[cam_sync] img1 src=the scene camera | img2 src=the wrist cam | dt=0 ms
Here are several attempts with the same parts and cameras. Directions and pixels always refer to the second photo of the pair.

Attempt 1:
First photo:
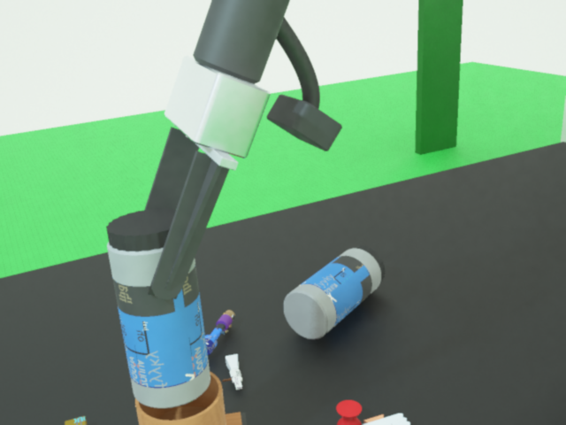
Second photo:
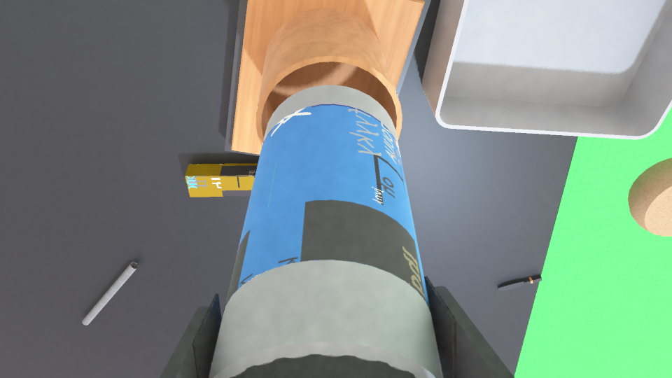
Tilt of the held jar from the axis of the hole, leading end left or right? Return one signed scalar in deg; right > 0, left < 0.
3
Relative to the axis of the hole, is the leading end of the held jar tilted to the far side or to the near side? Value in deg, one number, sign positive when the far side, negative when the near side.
0
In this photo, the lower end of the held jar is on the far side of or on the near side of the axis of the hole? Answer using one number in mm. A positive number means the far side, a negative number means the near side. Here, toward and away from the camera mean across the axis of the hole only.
4
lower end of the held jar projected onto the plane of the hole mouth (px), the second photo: (330, 133)

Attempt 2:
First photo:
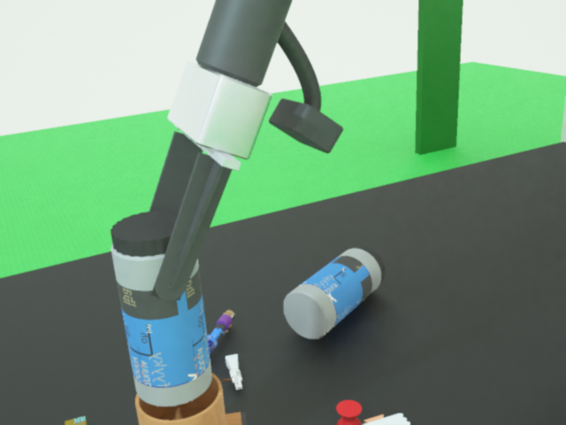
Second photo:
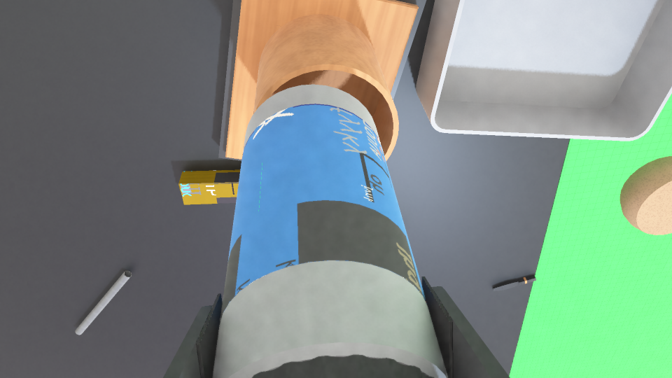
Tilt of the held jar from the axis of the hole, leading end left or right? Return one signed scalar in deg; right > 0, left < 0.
0
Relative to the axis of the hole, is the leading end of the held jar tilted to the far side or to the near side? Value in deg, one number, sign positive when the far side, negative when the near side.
0
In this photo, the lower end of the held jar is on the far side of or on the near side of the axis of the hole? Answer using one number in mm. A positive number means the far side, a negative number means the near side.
1
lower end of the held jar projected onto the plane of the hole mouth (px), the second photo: (311, 137)

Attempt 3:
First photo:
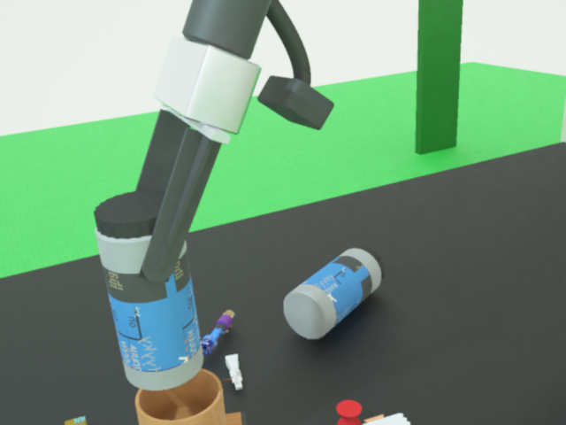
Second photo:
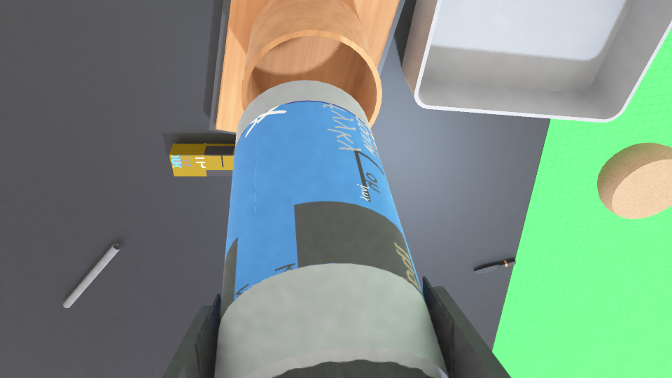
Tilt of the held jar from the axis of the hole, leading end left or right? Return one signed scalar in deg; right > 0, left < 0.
-2
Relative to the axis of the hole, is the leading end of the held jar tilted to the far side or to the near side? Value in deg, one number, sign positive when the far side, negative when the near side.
-2
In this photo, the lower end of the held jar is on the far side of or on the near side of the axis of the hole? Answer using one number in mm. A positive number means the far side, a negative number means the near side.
7
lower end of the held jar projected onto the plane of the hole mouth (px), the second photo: (302, 112)

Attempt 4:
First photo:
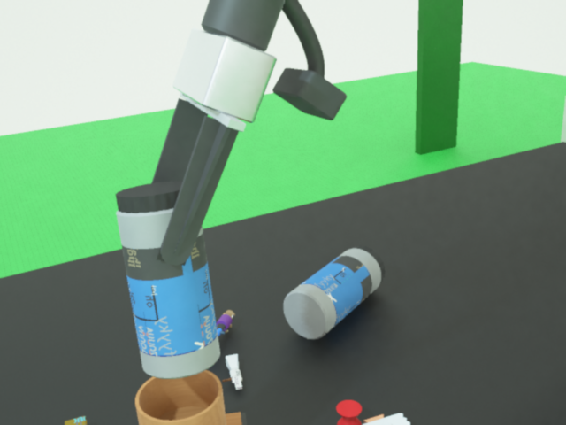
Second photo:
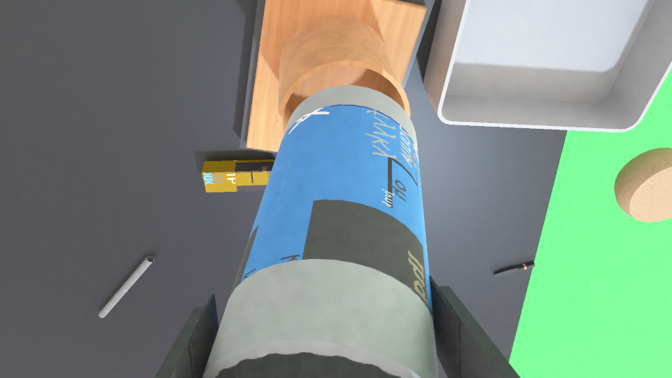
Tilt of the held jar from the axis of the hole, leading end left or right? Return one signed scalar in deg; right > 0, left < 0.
9
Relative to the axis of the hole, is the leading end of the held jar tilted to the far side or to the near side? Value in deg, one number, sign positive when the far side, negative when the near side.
2
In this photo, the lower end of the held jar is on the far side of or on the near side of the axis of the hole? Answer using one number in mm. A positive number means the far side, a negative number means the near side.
-6
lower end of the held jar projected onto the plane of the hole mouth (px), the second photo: (344, 113)

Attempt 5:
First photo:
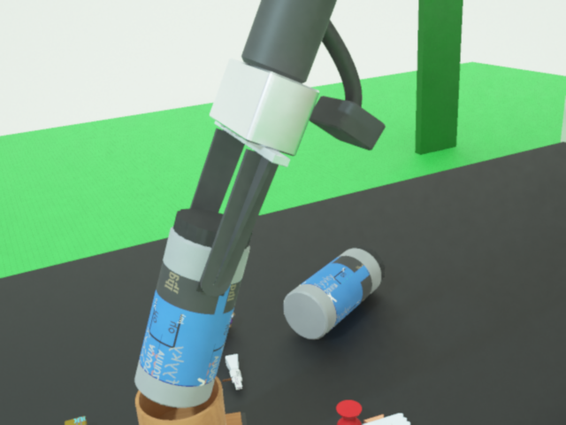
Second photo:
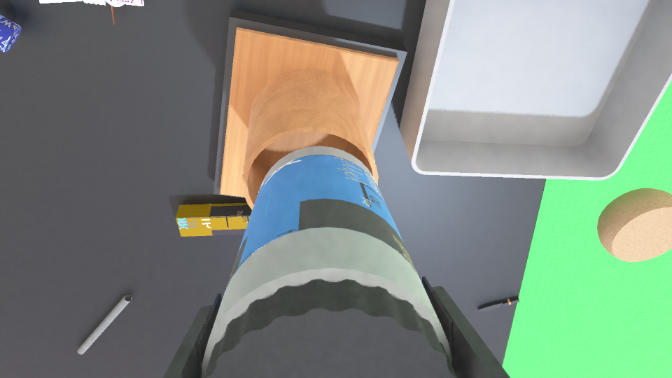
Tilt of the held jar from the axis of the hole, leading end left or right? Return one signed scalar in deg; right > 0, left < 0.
1
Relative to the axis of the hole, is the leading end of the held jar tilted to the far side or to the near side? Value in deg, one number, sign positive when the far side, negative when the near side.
20
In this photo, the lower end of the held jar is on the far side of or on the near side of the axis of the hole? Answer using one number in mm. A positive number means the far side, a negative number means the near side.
5
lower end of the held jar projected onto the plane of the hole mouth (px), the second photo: (318, 192)

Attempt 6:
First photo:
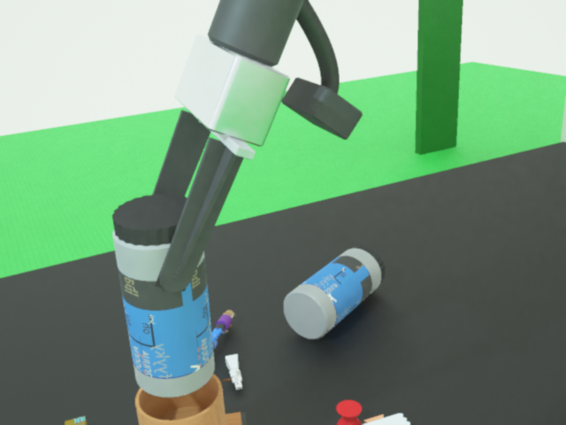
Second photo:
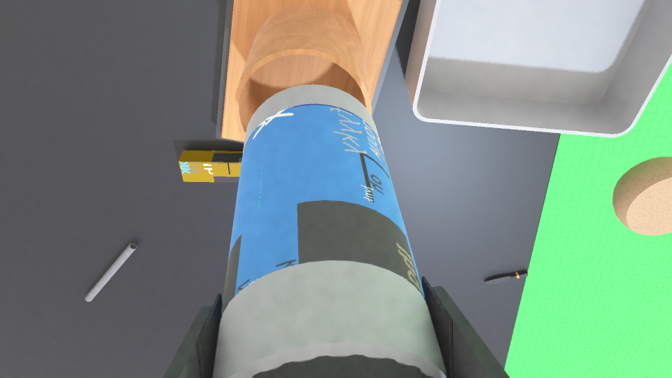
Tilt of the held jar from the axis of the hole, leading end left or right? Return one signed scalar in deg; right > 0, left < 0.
-4
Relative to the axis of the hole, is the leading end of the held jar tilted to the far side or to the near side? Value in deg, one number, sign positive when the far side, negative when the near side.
1
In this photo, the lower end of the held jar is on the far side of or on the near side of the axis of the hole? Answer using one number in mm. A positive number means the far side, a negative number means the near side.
0
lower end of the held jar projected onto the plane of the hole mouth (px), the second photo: (313, 116)
